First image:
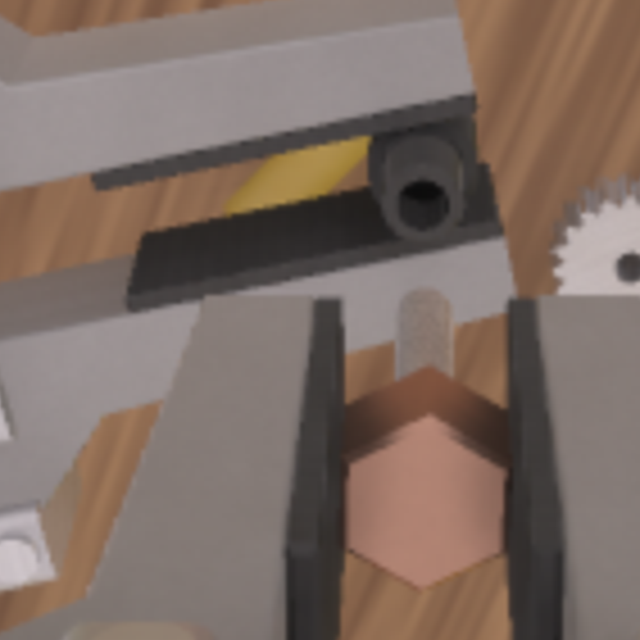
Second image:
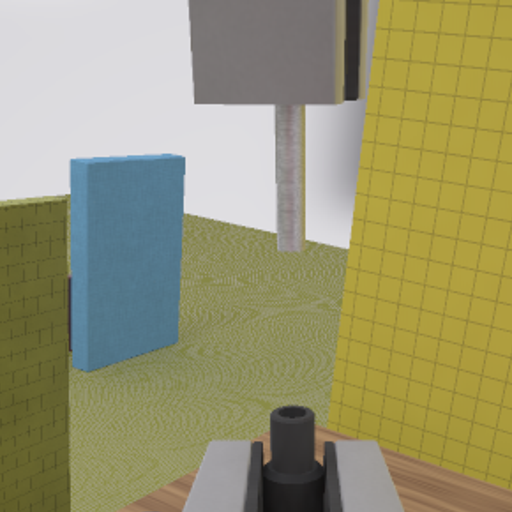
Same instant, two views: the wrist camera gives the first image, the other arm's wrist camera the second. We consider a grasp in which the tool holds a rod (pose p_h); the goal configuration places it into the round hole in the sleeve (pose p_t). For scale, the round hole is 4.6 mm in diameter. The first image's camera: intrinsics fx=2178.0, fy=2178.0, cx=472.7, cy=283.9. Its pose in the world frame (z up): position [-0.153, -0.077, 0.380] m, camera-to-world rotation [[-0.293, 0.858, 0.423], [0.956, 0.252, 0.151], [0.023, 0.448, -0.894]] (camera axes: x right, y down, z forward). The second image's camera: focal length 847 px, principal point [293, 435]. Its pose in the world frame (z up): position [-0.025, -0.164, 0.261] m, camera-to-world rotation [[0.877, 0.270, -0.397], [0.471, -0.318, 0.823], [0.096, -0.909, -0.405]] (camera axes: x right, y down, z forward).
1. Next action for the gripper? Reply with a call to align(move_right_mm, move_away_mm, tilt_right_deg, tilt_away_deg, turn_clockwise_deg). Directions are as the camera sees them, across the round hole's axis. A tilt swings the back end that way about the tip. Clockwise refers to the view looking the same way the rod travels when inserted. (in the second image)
align(-0.1, -0.2, 0, 0, 0)
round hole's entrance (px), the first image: [422, 205]
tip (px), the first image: [424, 313]
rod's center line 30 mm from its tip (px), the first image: [425, 489]
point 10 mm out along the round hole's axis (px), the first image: [422, 244]
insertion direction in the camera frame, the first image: [-0.02, -0.35, 0.94]
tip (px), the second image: [291, 249]
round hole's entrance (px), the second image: [292, 412]
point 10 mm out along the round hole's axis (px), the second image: [291, 351]
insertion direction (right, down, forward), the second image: [0.01, 0.92, 0.39]
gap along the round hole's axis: 25 mm
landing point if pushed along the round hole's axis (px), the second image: [293, 412]
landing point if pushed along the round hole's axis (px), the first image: [425, 206]
